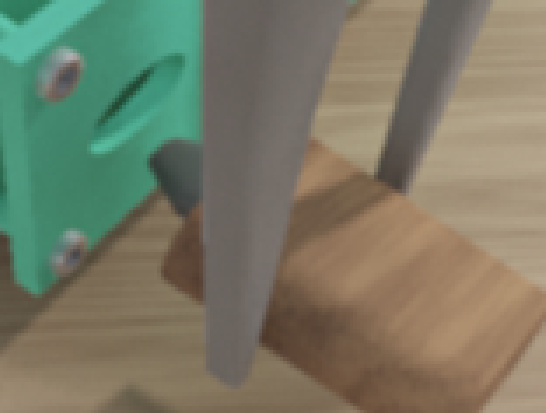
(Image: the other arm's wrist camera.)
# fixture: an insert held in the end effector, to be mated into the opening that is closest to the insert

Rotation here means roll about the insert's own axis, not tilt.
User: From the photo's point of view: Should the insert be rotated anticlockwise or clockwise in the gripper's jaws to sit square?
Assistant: Anticlockwise
